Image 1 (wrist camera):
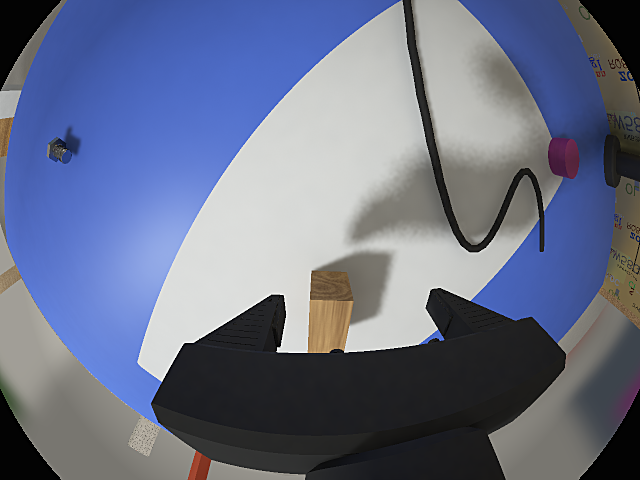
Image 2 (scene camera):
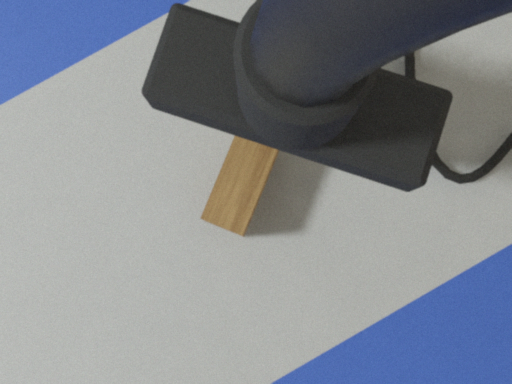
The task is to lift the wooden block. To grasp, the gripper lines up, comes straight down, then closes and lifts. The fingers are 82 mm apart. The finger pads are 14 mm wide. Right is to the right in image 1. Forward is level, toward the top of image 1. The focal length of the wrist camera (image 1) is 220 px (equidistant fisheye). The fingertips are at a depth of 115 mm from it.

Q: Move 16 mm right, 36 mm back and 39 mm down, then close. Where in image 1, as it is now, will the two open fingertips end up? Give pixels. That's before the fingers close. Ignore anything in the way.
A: (315, 310) and (415, 304)

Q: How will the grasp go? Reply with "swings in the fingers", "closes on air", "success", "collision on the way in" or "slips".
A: collision on the way in
